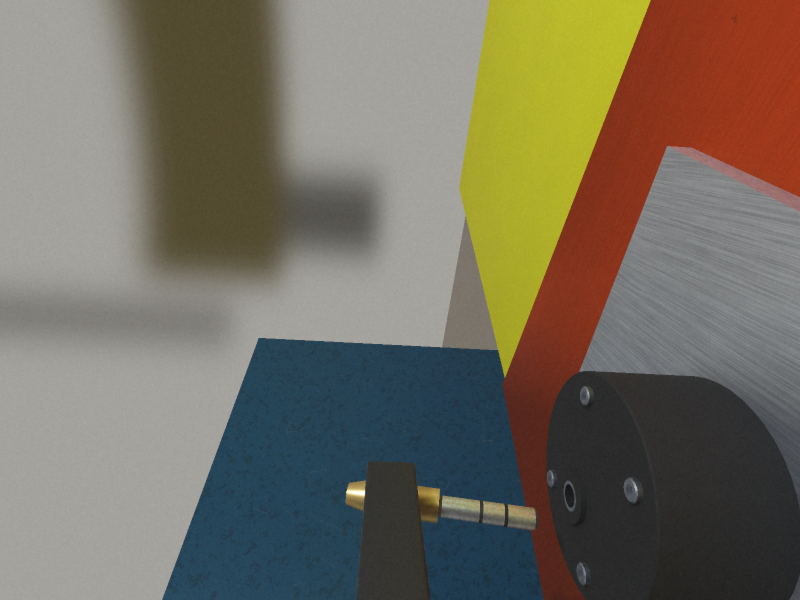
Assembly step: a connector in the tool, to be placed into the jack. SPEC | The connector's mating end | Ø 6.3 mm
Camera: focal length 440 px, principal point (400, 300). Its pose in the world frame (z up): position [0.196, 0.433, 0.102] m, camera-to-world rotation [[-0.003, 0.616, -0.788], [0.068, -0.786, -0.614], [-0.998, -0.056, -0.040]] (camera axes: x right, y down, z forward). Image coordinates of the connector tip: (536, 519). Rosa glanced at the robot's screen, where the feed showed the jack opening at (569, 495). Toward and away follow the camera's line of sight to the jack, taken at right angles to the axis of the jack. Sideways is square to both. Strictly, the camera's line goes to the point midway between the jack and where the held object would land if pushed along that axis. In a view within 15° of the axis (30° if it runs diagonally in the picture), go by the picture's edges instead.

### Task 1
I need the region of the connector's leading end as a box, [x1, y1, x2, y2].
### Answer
[535, 511, 538, 527]
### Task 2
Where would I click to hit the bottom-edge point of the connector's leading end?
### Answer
(536, 527)
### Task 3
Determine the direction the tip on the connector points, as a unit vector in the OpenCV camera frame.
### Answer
[0.99, 0.09, -0.11]
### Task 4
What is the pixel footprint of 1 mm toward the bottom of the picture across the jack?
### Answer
3.4
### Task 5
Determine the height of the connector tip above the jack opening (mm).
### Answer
12.8 mm
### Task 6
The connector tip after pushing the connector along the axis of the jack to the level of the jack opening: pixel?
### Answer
(578, 521)
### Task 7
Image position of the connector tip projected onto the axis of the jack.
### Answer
(530, 494)
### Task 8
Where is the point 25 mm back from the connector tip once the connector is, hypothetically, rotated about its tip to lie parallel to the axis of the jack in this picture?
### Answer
(455, 516)
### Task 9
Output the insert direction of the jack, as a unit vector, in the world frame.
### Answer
[0.00, 0.00, -1.00]
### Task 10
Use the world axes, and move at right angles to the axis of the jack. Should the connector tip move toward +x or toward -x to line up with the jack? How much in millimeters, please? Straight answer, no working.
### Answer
-x, 8.2 mm
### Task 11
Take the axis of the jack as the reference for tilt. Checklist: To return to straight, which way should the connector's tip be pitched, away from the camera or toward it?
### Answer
The tip should be pitched 7° away from the camera.
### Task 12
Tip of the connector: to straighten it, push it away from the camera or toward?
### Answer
Away
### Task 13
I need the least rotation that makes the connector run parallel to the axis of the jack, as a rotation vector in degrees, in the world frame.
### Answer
[-4, 8, 0]
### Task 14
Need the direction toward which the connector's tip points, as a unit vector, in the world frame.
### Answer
[0.14, 0.07, -0.99]
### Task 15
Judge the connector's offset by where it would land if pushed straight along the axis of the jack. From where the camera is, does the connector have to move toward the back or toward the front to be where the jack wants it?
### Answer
back
